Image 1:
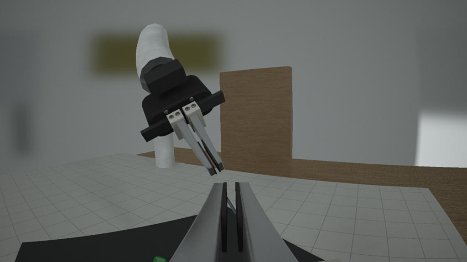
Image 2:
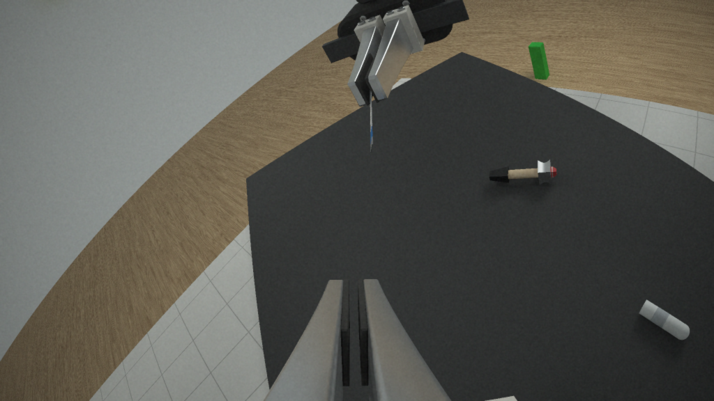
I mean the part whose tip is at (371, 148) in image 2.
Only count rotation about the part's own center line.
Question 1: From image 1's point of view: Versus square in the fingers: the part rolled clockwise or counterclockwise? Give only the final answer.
counterclockwise
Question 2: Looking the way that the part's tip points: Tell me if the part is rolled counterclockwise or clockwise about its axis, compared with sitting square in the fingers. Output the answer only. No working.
counterclockwise
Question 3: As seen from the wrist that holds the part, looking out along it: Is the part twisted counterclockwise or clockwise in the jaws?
counterclockwise
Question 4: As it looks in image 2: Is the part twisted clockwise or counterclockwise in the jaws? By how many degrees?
30° clockwise
